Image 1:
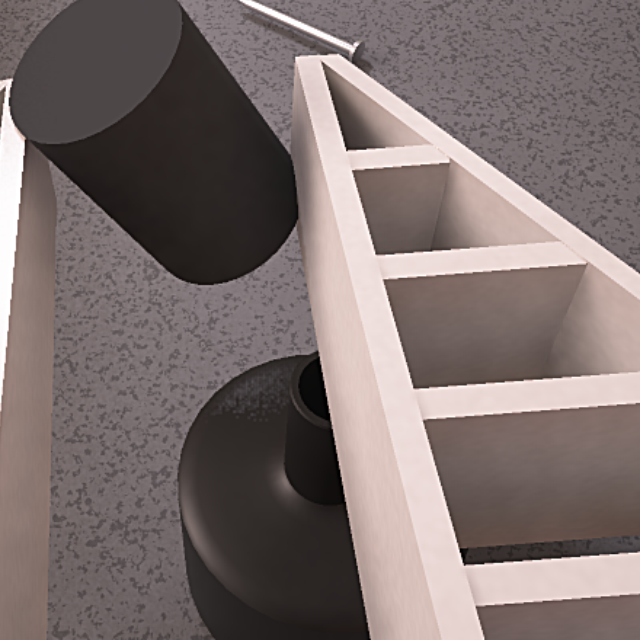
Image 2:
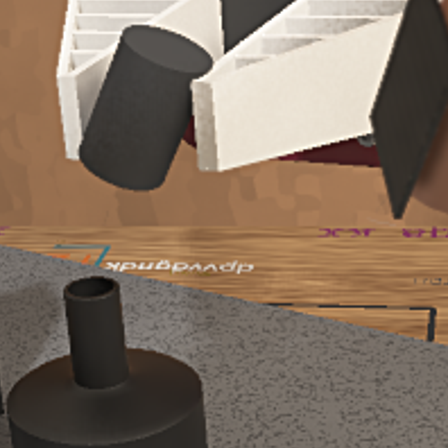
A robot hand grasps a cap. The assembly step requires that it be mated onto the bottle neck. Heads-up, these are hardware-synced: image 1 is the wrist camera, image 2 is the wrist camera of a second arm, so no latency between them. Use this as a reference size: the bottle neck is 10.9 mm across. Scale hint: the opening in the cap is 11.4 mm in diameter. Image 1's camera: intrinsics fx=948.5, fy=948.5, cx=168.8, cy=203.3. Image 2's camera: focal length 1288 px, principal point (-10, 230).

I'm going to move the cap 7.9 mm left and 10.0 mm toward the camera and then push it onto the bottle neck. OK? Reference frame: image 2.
No. That move goes the wrong way. Tilt the cap's tail end 24° left and 12° away from the camera, pivoting on its lower end. Move the cap 7.9 mm left and 10.0 mm away from the camera. Then slide it straight on.
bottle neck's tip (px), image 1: (337, 387)
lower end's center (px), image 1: (226, 211)
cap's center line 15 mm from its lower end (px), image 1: (147, 121)
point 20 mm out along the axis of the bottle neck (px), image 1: (353, 281)
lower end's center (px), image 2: (120, 166)
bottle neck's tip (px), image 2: (91, 287)
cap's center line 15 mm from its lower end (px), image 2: (150, 92)
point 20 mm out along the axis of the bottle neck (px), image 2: (79, 189)
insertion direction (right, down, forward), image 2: [0.13, 0.93, 0.35]
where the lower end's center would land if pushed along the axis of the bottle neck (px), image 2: (135, 304)
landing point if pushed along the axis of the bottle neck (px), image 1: (229, 364)
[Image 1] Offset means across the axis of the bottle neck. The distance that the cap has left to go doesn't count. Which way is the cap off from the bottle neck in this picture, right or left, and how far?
Left, 12.6 mm
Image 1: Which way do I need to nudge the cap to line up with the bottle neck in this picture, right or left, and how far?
Right, 12.6 mm
